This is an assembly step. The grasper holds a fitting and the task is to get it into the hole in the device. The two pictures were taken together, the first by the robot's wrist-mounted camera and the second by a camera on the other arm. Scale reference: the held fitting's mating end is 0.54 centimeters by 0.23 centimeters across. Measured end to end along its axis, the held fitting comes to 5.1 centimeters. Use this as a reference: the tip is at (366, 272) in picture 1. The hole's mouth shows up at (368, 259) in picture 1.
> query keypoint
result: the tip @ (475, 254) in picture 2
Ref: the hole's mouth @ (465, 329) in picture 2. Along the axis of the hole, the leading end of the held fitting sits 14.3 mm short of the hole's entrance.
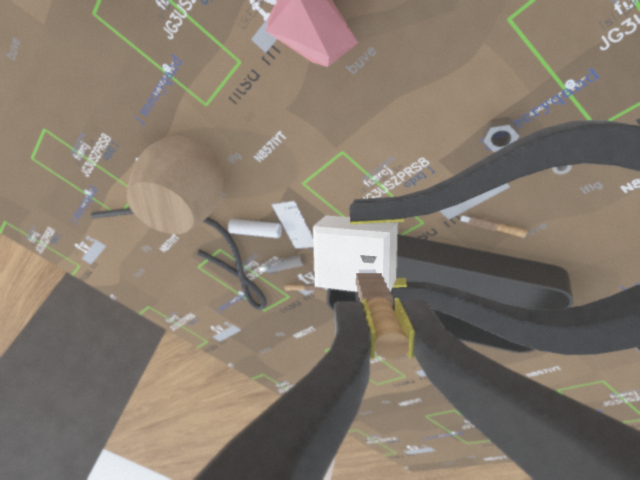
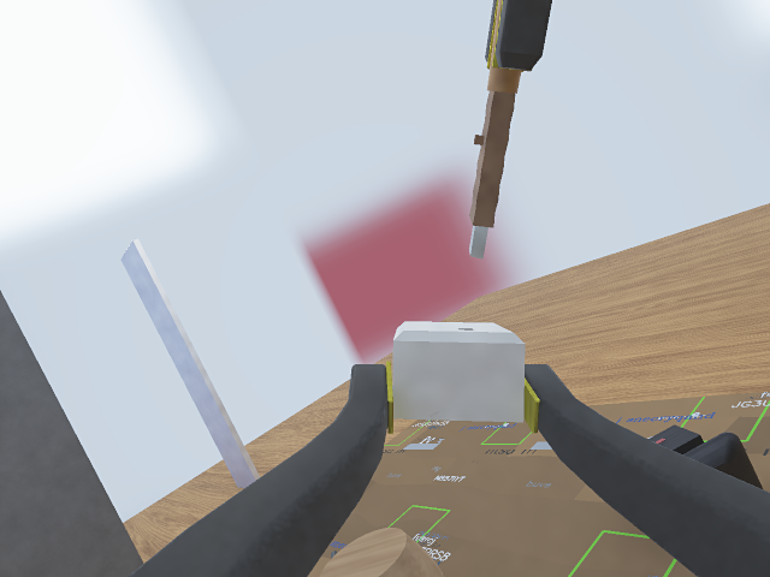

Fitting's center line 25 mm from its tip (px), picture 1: (376, 301)
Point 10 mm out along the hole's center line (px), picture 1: (361, 270)
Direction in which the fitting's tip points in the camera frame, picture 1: [-0.01, -0.24, 0.97]
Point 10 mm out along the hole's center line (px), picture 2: (466, 277)
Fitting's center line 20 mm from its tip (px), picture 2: (493, 145)
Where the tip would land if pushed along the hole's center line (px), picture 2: (474, 330)
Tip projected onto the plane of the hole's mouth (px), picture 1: (376, 256)
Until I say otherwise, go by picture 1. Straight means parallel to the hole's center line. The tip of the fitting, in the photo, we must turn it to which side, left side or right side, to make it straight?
right
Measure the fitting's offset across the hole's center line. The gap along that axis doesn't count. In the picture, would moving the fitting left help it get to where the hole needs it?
Yes
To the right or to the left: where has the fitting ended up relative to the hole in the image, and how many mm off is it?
To the right, 3 mm
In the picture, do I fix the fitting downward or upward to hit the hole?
Fix it downward in the picture.
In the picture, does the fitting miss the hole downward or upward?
It misses upward in the picture.
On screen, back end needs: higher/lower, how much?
Lower, 6°
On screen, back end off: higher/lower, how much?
Higher, 6°
